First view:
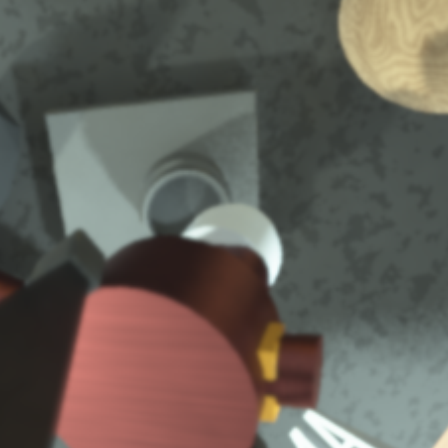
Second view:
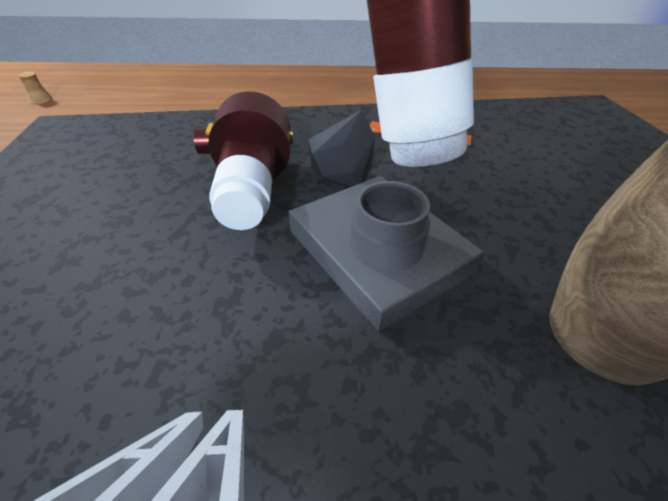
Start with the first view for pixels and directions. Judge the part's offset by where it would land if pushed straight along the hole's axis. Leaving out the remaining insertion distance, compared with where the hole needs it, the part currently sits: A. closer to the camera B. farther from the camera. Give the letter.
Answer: B
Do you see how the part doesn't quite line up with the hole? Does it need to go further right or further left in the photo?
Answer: It needs to go further left.
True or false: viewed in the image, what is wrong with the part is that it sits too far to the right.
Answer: True
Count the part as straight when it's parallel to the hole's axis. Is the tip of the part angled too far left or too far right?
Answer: Too far right
